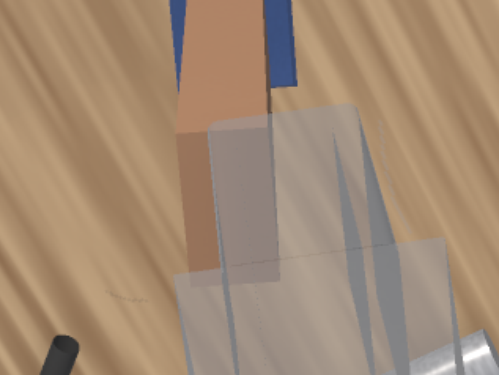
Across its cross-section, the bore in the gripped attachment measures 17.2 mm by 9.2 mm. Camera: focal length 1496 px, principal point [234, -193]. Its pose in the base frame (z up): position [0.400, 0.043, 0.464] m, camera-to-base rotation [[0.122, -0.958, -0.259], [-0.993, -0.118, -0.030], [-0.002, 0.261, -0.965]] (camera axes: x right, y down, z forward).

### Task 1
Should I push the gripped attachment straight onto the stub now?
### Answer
No. Tilt the gripped attachment's back end 4 deg to the left and 3 deg nearer to the camera, pivoting on its leading end. Turn it 2 deg clockwise, as seen from its back end. Move the gripped attachment 0.0063 m to the left. Then push it straight on.
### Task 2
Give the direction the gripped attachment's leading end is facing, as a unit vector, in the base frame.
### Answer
[0.05, 0.07, -1.00]
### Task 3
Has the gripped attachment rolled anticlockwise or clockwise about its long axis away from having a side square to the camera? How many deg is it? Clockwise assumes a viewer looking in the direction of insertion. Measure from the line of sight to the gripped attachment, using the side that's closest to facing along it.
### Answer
Clockwise, 3 deg
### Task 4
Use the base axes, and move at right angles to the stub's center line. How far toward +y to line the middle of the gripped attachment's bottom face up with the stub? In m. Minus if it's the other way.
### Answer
+0.0062
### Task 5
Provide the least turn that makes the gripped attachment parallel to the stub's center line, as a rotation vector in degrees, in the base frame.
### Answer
[-4, 3, 0]
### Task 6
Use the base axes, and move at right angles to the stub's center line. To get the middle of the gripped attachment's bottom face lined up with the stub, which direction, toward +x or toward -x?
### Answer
-x
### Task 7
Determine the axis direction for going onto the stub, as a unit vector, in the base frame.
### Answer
[0.00, 0.00, -1.00]
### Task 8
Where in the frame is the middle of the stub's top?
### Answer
[228, 208]
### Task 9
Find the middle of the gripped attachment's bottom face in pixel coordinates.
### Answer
[293, 211]
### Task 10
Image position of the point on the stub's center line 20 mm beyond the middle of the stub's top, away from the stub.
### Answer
[227, 330]
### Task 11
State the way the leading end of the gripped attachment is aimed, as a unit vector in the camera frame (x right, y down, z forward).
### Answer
[-0.07, -0.31, 0.95]
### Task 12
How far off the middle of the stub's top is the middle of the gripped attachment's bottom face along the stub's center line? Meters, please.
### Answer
0.0012 m
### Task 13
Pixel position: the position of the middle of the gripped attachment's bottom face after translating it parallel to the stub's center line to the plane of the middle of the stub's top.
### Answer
[293, 204]
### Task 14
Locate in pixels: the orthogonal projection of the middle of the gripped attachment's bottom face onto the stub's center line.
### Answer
[228, 215]
